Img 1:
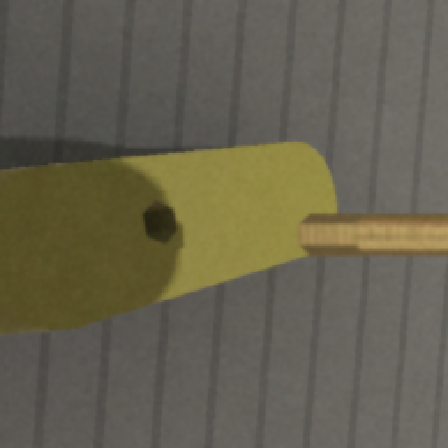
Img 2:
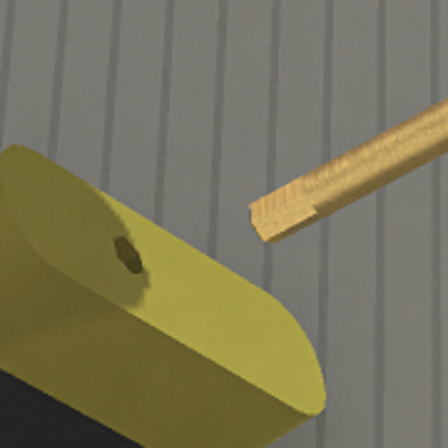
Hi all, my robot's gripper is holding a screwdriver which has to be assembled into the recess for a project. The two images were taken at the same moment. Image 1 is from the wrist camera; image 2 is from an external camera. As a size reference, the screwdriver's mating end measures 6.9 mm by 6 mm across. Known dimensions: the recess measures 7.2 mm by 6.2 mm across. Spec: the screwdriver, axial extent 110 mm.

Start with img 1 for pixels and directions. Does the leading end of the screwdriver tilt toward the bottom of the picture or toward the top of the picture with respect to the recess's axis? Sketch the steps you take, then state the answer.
Leading end at (307, 234)
20 mm back along its center line: (427, 234)
If it were straight, that would be at (424, 224)
The difference has a component of 9.9 px toward the bottom of the picture
At about 6.03 px/mm, that's 9.9 / 6.03 = 1.6 mm
Its rear end leans asin(1.6 / 20) = 5° that way, so its leading end points toward the top of the picture
=> Up

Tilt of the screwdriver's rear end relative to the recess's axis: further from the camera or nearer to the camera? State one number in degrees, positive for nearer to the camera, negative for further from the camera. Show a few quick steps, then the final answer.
If it were straight, the screwdriver would be seen about 57° from end-on
It's seen about 59° from end-on
Its rear end leans 59 - 57 = 2° further from the camera, so its leading end points nearer to the camera
=> -2

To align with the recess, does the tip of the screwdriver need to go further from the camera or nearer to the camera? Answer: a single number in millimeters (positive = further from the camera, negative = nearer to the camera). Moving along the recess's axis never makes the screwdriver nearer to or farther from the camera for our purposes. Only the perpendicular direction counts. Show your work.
Img 1: leading end at (307, 234), recess at (160, 222)
Img 2: leading end at (260, 224), recess at (128, 255)
Let g be the gap along the axis, d the offset away from img 1's camera, and s the offset downward in img 1
s ≈ 3.9 mm
In img 1 it looks 19.0 mm out along the axis: 0.76 g + 0.65 d - 0.01 s = 19.0
In img 2 it looks 7.2 mm across the axis (down is positive): 0.75 d + 0.66 s = 7.2
Solving: g = 19.8 mm, d = 6.2 mm
=> -6.2

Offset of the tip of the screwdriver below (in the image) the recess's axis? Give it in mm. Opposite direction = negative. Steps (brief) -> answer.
Leading end at (307, 234), recess at (160, 222)
Gap along the axis ≈ 19.8 mm
Pushed straight in, it lands at (193, 243)
Its miss has a component of 24.0 px toward the bottom of the picture
Scale that way ≈ 6.12 px/mm
Offset = 24.0 / 6.12 = 3.9 mm
=> 3.9
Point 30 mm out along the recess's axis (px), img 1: (342, 207)
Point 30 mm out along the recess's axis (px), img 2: (284, 149)
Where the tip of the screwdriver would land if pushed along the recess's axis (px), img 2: (158, 293)

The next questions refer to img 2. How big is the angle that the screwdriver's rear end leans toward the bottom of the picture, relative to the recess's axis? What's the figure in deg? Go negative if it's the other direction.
5
